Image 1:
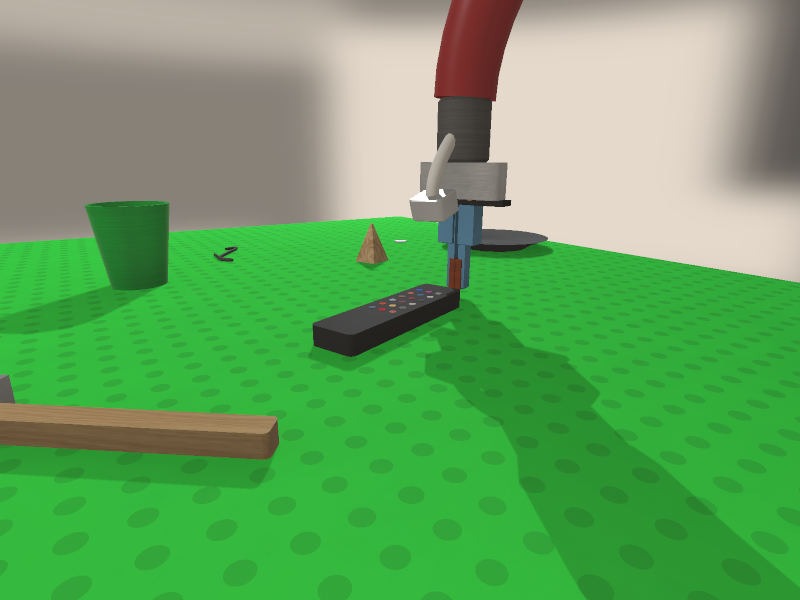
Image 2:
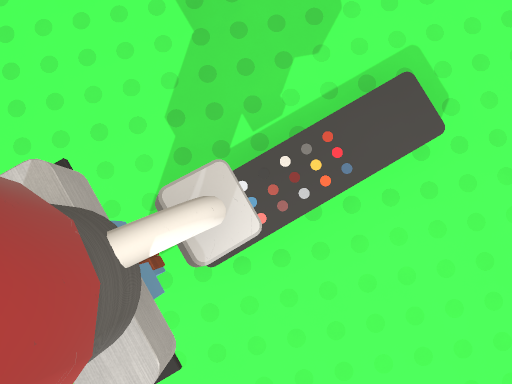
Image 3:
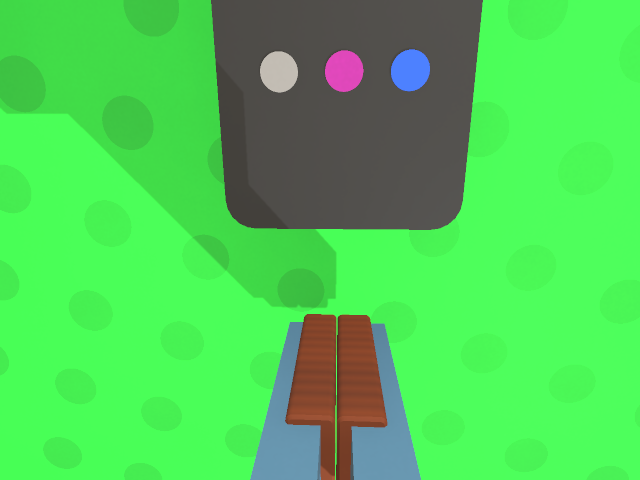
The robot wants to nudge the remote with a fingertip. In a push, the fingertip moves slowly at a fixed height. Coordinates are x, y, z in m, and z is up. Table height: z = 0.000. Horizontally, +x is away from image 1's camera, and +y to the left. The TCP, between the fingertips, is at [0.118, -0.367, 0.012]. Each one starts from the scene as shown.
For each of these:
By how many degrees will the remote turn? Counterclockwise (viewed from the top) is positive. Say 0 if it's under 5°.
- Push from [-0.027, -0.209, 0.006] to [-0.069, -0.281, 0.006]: 35
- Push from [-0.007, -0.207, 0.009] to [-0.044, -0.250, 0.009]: 18
